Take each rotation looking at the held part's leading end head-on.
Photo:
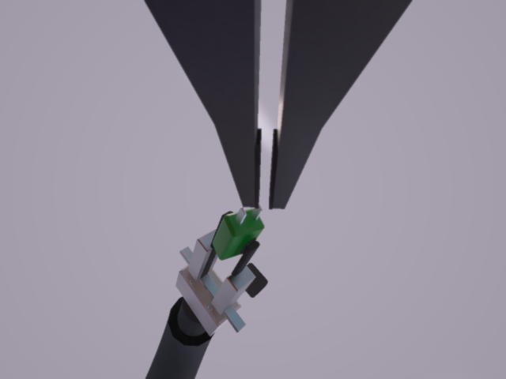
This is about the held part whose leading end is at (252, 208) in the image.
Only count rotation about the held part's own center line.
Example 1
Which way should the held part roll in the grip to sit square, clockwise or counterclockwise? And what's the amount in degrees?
Counterclockwise, 16 degrees
